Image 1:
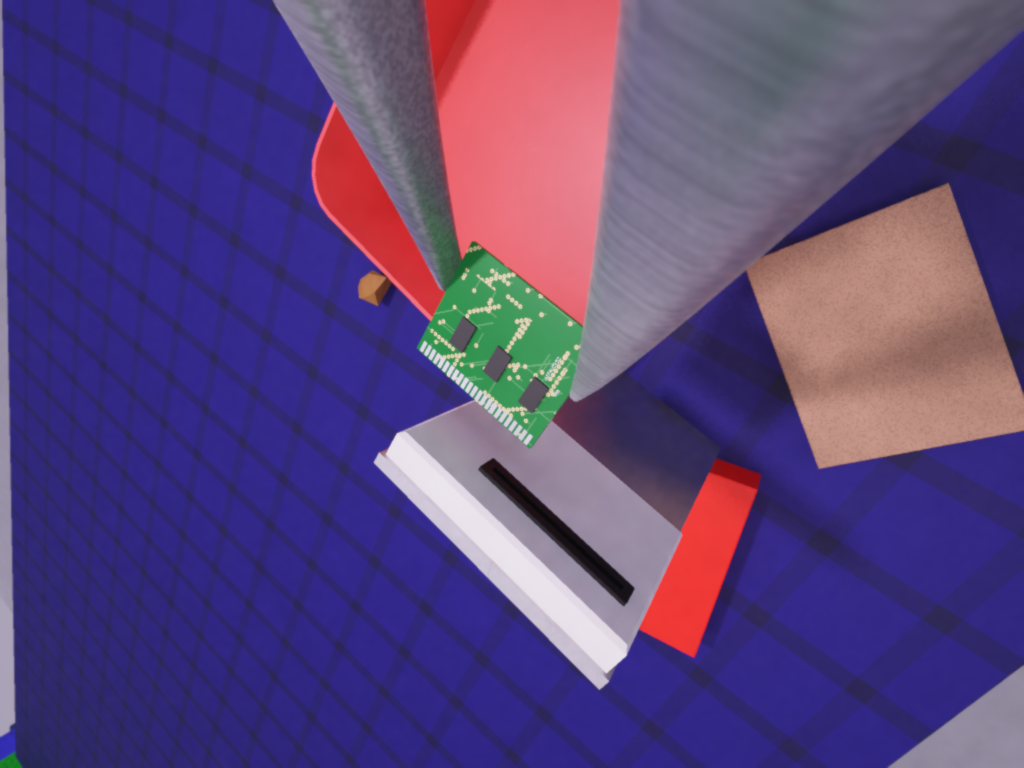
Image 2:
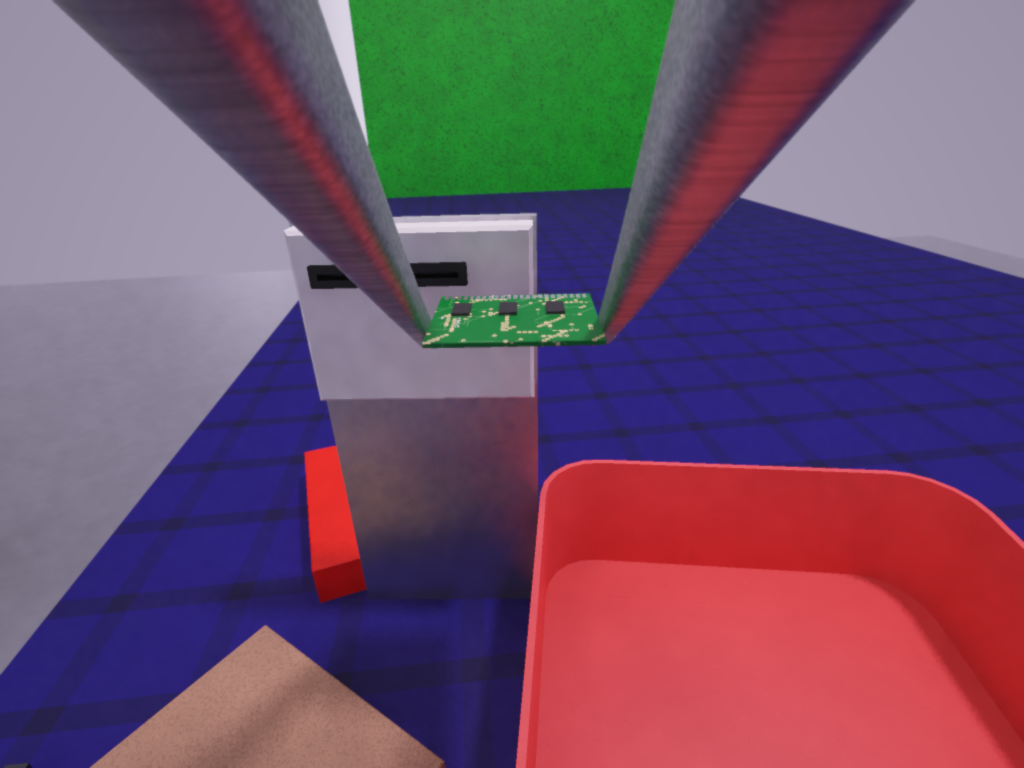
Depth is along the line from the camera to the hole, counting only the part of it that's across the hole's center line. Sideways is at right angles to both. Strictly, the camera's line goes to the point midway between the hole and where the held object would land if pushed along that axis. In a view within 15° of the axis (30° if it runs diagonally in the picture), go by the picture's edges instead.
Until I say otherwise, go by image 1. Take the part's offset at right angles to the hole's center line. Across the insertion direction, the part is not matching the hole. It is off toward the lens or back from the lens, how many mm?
Back from the lens, 14 mm.
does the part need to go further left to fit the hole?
no
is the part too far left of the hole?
yes
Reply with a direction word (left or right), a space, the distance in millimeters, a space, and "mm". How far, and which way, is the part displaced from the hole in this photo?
left 42 mm
